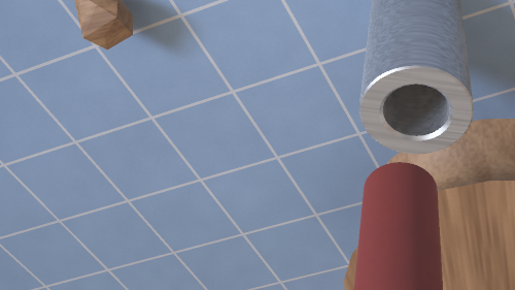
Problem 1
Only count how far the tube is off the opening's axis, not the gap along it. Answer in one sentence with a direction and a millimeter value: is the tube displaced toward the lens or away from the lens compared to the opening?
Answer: It is displaced 7.9 mm toward the lens.
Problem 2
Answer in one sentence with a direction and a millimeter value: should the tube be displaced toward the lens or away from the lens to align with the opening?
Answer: It should be displaced 7.9 mm away from the lens.
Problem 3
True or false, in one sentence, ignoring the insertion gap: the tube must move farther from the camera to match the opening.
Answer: True, it must move farther from the camera.
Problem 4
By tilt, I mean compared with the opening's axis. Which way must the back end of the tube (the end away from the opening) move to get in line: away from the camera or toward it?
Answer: Away from the camera
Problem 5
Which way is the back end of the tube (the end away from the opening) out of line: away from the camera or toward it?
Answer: Toward it
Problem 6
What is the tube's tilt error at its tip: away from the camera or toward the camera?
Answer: The tip is off by 5° away from the camera.
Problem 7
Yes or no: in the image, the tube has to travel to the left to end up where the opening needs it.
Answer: No
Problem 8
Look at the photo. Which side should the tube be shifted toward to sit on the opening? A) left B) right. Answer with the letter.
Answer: B
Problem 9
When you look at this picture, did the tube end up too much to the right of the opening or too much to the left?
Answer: left
